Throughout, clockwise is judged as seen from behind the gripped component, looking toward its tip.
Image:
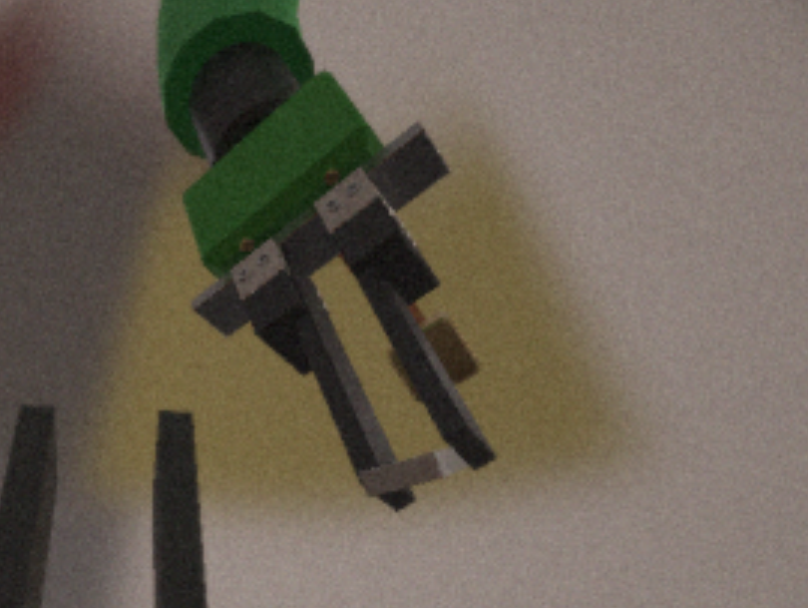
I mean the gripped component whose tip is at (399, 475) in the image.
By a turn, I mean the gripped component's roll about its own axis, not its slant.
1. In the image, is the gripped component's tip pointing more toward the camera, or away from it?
toward
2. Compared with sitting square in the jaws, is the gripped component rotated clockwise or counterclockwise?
counterclockwise
